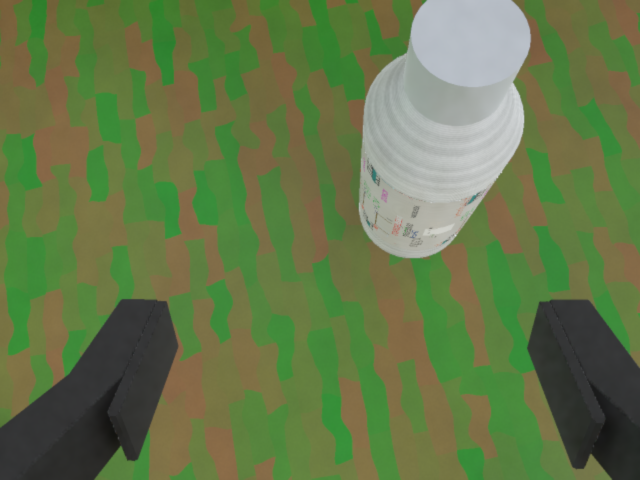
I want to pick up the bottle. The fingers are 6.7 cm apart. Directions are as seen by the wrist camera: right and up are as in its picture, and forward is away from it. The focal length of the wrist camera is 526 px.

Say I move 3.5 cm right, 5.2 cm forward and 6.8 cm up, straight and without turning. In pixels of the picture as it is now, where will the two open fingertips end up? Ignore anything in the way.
[344, 58] and [582, 52]

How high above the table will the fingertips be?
10.3 cm

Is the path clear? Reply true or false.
true

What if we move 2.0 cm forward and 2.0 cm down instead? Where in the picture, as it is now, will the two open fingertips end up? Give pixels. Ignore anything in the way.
[197, 398] and [496, 401]

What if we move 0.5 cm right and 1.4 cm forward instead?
[216, 312] and [530, 313]
